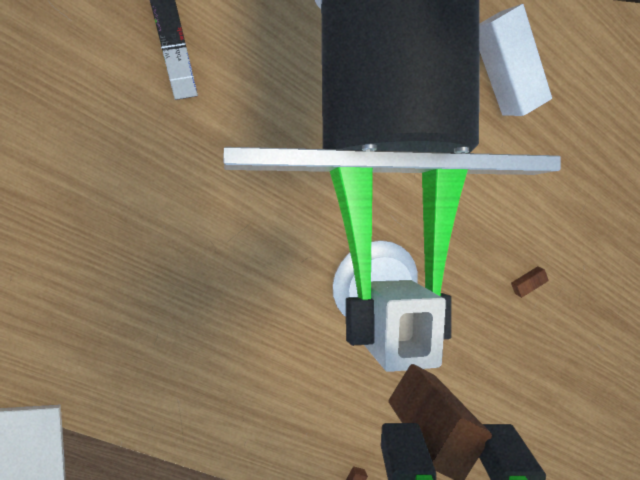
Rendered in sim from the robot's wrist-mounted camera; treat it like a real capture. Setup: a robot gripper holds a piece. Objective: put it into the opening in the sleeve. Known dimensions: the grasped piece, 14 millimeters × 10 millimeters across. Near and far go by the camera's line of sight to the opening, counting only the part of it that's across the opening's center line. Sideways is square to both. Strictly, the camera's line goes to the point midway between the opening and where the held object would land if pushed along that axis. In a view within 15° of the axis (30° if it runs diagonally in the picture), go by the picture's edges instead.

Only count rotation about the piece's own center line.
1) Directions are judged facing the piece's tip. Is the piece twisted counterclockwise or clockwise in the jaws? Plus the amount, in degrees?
30.3 degrees counterclockwise

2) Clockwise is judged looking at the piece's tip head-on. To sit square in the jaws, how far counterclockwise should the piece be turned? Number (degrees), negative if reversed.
-30.3

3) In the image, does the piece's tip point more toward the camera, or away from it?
Away

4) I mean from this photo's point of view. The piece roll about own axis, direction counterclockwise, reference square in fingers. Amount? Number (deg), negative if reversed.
-30.3

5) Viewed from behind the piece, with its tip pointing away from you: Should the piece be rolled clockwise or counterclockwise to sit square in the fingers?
Counterclockwise
